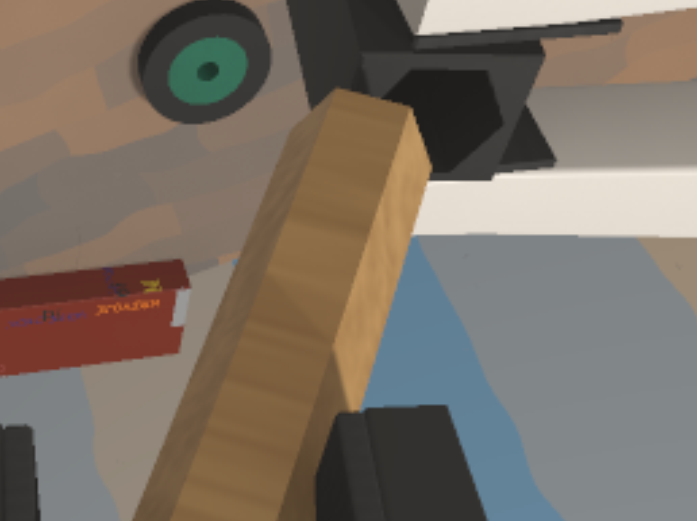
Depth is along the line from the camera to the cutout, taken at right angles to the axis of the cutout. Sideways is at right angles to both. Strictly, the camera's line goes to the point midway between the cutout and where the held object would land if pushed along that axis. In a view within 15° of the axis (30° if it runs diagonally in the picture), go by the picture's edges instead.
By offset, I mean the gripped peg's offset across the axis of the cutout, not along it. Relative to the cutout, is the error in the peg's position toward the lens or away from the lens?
Toward the lens
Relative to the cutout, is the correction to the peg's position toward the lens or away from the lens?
Away from the lens
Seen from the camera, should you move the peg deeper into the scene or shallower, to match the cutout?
Deeper
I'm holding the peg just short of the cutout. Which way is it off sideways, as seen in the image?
Left.
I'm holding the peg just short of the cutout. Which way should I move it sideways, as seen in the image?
Right.
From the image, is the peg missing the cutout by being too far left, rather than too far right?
Yes
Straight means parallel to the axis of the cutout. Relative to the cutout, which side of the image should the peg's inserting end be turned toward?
Left
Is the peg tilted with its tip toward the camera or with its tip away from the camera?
It's tilted 11° with its tip away from the camera.
